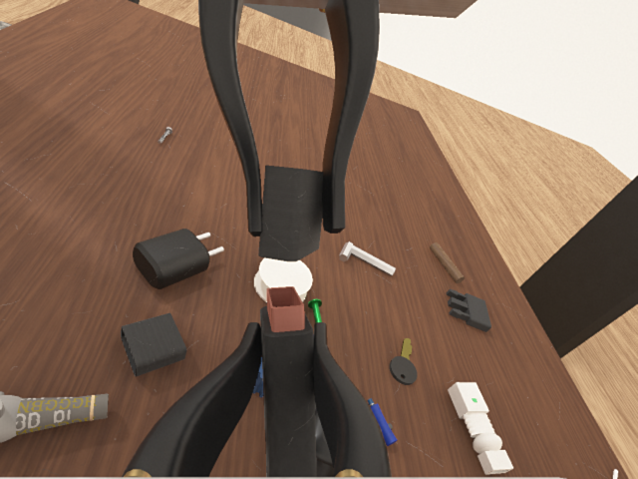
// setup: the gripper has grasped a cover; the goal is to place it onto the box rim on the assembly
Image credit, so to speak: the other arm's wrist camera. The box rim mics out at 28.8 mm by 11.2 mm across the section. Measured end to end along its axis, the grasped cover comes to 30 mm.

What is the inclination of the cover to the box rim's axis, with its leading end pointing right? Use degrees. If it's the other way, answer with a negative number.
-7
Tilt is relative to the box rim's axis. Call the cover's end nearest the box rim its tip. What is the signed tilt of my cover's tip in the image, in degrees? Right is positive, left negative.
-7°
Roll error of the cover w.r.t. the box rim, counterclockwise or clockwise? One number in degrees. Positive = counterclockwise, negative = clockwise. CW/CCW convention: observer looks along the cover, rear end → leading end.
-27
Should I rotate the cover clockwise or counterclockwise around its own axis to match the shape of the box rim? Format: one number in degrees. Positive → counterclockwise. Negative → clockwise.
27
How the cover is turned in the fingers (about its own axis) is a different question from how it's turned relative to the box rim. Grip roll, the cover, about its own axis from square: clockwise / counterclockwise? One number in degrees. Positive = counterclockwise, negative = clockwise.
-27
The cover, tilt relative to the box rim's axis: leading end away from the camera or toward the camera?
Away
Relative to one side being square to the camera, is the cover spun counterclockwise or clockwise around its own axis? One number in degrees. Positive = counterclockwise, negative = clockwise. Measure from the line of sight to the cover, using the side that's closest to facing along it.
-19
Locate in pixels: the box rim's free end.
(283, 296)
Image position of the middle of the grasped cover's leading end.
(291, 252)
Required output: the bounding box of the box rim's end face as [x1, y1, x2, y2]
[266, 286, 304, 309]
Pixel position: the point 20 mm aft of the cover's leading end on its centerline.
(296, 198)
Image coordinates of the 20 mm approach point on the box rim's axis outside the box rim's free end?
(281, 242)
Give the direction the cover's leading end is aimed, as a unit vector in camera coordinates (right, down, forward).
[-0.10, 0.98, 0.16]
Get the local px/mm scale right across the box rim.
2.7
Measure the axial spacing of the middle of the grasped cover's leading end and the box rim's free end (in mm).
15.9 mm
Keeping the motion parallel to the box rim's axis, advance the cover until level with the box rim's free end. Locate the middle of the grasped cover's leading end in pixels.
(292, 294)
